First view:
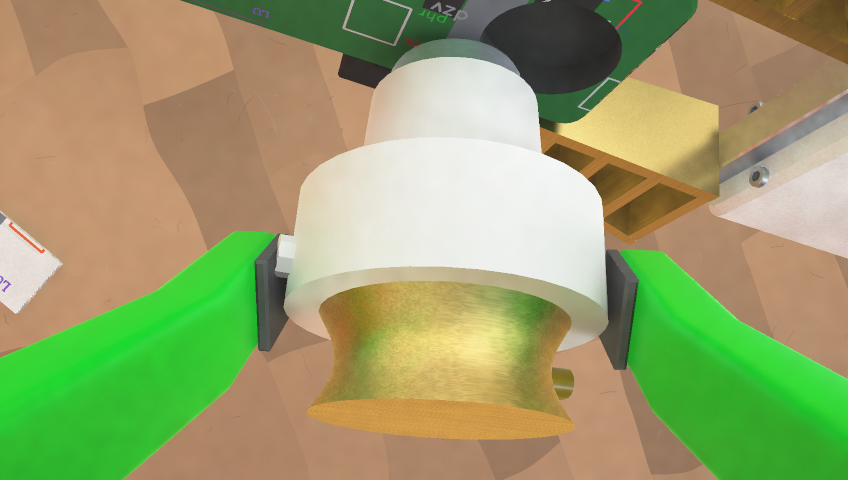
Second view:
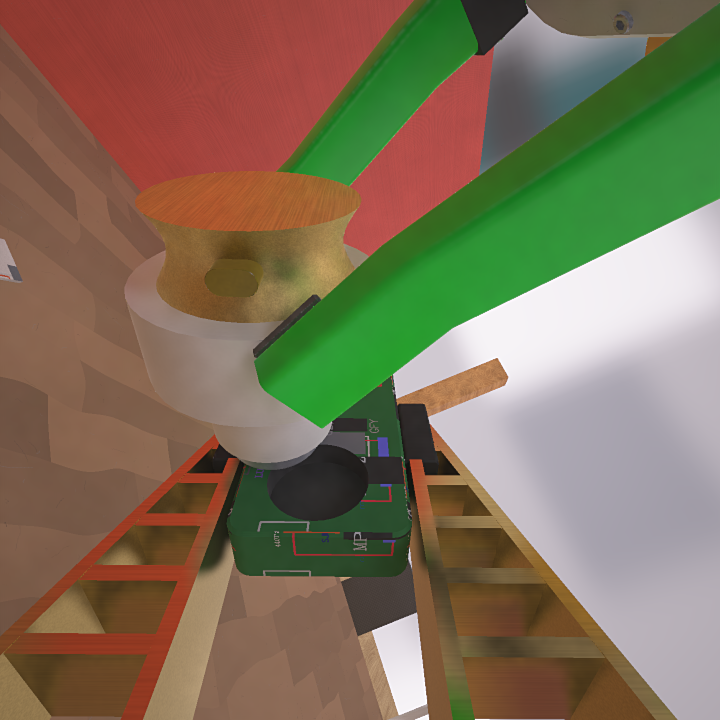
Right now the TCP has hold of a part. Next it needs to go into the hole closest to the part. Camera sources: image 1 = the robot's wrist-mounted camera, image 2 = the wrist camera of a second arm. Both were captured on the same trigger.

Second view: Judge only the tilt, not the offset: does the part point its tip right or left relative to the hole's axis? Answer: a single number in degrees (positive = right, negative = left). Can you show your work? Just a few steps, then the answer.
Tip at [276, 435]
50 mm back along its center line: [261, 275]
If it were straight, that would be at [257, 268]
The difference has a component of 4.0 px right
At about 4.52 px/mm, that's 4.0 / 4.52 = 0.9 mm
Its rear end leans asin(0.9 / 50) = 1° that way, so its tip points left
Answer: -1
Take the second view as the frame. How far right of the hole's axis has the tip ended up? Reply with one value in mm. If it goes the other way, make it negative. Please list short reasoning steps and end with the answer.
Tip at [276, 435], hole at [318, 478]
Gap along the axis ≈ 2.8 mm
Pushed straight in, it lands at [276, 443]
Its miss has a component of 38.2 px left
Scale that way ≈ 3.62 px/mm
Offset = 38.2 / 3.62 = 10.6 mm
Answer: -10.6
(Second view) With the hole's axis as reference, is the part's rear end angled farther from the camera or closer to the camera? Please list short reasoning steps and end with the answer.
If it were straight, the part would be seen about 50° from end-on
It's seen about 45° from end-on
Its rear end leans 50 - 45 = 5° closer to the camera, so its tip points farther from the camera
Answer: closer
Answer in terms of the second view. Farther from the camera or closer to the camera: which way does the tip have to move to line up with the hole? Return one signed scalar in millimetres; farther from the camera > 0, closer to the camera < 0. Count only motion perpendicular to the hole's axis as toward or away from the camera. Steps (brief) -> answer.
The second view: tip at [276, 435], hole at [318, 478]
The first view: tip at [455, 79], hole at [548, 52]
Let g be the gap along the axis, d the offset away from the second view's camera, and s the offset to the right in the second view
s ≈ -10.6 mm
In the second view it looks 12.9 mm out along the axis: 0.69 g + 0.72 d + 0.05 s = 12.9
In the first view it looks -18.0 mm across the axis (right is positive): -0.97 d + 0.25 s = -18.0
Solving: g = 3.0 mm, d = 15.8 mm
Answer: -15.8
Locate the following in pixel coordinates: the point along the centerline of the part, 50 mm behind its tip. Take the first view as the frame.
[444, 319]
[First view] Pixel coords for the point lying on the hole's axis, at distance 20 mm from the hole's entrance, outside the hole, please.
[540, 142]
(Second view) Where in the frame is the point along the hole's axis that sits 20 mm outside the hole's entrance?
[315, 419]
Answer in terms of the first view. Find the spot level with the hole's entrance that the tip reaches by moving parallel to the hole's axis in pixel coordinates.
[457, 68]
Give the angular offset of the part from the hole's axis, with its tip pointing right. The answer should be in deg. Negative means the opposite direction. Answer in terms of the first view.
-5
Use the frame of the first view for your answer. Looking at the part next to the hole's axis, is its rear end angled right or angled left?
right
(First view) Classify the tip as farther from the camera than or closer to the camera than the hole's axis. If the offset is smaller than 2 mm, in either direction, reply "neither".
farther
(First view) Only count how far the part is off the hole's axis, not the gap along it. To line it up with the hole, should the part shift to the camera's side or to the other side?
the camera's side
